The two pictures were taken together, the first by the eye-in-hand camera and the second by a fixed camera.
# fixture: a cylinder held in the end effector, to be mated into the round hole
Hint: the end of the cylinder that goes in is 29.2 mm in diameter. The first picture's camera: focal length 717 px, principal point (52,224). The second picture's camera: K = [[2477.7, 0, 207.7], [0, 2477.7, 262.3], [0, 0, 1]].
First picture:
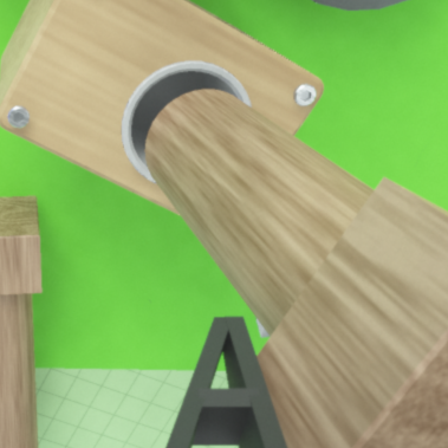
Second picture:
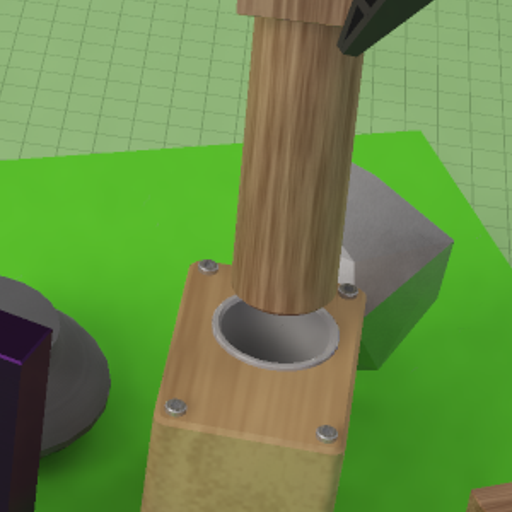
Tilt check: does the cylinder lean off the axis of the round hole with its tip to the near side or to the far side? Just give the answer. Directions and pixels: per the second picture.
near side
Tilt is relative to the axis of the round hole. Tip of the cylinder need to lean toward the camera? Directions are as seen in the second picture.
No
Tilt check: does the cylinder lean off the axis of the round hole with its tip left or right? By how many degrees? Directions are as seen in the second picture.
3 degrees right
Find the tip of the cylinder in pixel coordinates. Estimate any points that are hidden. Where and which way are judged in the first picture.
(198,143)
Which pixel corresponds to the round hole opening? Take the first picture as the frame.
(187,128)
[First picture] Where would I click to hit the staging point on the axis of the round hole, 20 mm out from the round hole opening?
(205,152)
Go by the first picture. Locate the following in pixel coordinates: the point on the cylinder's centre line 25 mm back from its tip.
(233,177)
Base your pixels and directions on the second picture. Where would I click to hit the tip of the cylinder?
(283,290)
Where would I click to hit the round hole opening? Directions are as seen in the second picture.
(276,326)
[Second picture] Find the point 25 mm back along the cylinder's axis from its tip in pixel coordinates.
(291,212)
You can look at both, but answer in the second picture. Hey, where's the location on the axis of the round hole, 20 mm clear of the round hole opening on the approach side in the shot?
(285,268)
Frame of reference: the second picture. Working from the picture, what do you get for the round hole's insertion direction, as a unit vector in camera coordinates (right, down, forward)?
[-0.12, 0.81, 0.58]
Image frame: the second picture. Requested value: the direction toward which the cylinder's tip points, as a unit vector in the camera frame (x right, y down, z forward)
[-0.07, 0.85, 0.53]
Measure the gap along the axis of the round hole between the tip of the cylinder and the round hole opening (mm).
12.3
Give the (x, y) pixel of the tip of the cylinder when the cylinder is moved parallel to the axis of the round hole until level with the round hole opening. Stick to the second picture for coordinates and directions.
(277,326)
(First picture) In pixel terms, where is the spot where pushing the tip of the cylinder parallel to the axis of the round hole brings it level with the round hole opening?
(188,129)
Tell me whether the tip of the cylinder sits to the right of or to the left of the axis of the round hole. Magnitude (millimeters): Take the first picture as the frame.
0.1 mm right
